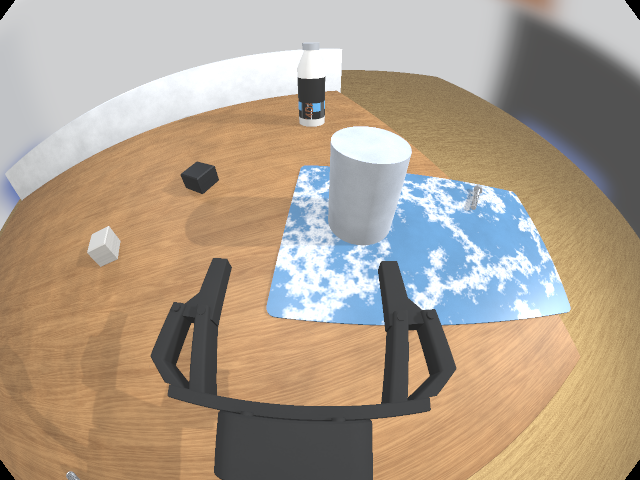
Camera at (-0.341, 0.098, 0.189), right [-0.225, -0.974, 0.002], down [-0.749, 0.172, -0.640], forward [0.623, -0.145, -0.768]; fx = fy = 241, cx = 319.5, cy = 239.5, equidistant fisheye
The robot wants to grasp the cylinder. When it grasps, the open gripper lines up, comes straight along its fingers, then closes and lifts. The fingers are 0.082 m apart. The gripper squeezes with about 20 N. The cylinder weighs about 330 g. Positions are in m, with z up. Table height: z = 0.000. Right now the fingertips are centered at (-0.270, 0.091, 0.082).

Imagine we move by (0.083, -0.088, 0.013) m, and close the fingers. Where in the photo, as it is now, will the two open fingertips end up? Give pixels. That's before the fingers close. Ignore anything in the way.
(340, 148) and (435, 155)

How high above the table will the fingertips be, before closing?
0.096 m

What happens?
A finger hits the cylinder on the way in.

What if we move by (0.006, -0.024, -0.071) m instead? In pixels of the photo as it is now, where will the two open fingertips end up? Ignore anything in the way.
(284, 301) and (385, 301)

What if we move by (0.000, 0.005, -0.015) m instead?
(228, 278) and (365, 281)
